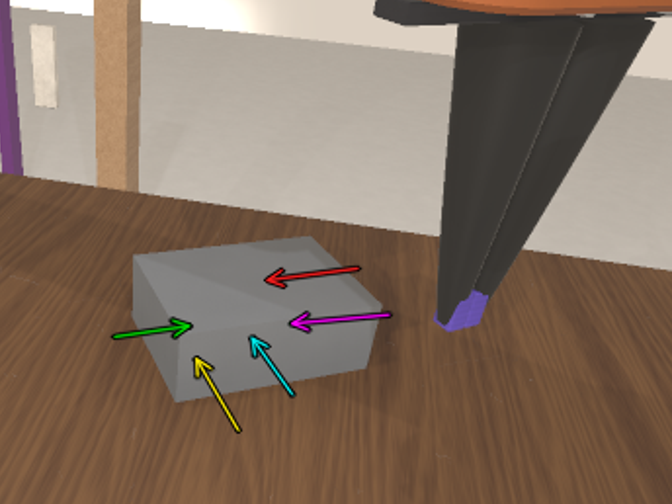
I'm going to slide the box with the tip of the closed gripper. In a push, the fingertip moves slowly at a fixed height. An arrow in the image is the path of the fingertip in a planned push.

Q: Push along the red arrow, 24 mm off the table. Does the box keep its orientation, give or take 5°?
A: No

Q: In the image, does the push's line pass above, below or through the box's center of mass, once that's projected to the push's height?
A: Above it

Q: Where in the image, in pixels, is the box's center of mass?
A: (249, 311)

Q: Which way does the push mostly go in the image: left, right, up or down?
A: left

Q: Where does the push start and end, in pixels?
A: From (358, 268) to (267, 280)
